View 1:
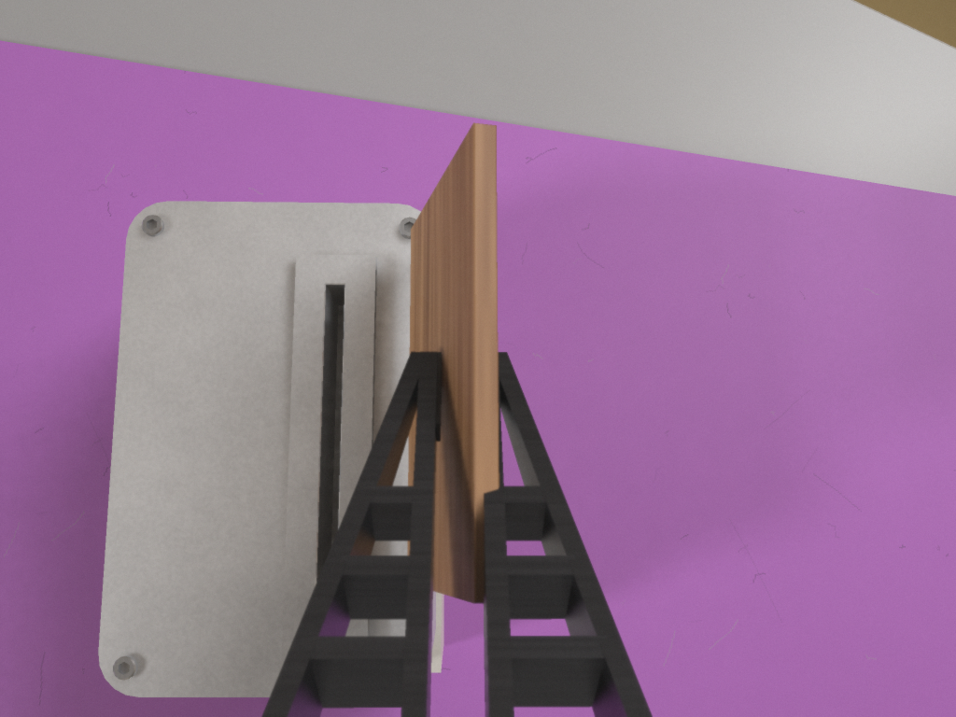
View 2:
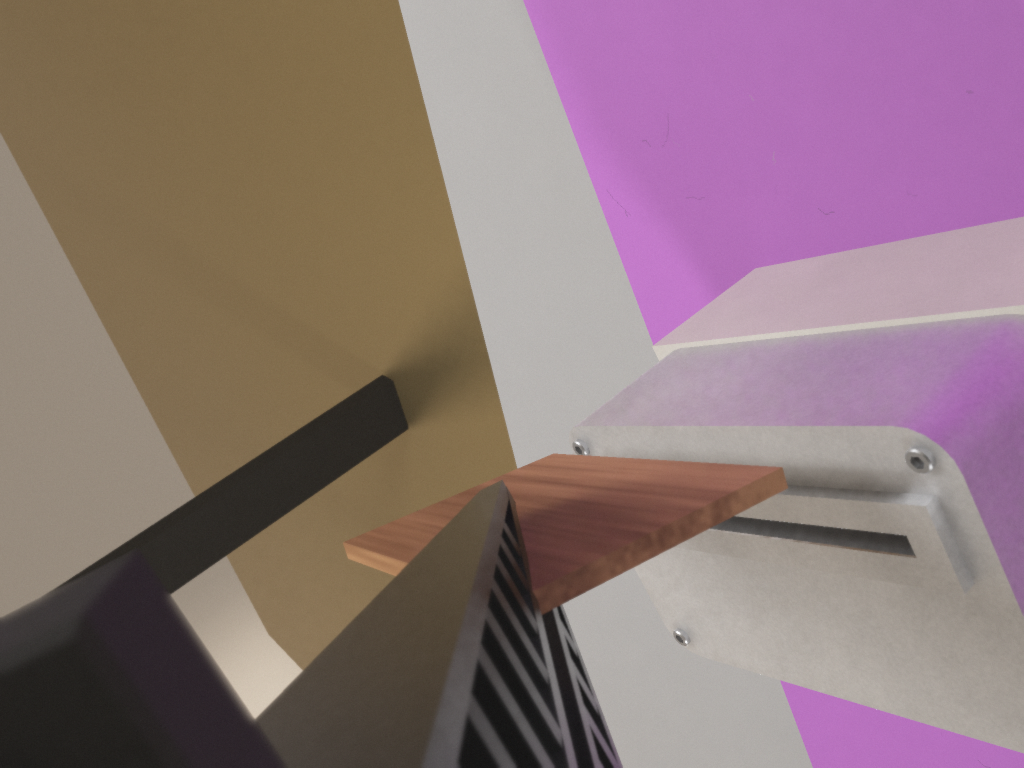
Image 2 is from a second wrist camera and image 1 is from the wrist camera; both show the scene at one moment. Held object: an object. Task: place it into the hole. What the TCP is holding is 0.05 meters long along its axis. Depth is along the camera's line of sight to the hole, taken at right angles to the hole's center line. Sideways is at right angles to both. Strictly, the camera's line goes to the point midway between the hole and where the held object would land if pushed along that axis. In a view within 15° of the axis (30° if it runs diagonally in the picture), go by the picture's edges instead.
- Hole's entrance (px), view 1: [330, 453]
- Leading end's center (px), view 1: [417, 400]
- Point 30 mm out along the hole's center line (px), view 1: [305, 442]
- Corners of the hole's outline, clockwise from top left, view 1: [325, 284], [344, 284], [335, 633], [314, 633]
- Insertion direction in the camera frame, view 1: [-0.02, 0.16, 0.99]
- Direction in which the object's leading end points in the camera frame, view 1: [-0.25, 0.18, 0.95]
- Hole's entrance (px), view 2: [752, 527]
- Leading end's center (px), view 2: [652, 467]
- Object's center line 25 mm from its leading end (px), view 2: [542, 517]
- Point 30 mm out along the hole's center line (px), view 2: [642, 630]
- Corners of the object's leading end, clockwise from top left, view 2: [554, 453], [783, 466], [788, 487], [558, 468]
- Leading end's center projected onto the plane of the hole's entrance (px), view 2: [677, 447]
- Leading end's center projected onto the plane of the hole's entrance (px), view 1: [419, 404]
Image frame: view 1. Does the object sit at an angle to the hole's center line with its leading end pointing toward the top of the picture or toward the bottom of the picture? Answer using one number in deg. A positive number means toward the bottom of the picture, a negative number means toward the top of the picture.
1
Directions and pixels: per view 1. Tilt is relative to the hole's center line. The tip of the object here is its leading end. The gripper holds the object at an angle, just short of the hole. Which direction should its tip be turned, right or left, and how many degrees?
Right, 13 degrees
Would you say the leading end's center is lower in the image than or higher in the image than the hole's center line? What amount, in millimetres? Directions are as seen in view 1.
Higher, 9.7 mm
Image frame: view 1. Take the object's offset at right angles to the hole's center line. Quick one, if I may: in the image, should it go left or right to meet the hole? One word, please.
left
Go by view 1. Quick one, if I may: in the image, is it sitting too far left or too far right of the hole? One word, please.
right
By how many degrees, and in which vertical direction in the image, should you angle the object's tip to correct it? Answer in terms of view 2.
12° up
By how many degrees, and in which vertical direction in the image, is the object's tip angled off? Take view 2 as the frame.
12° down
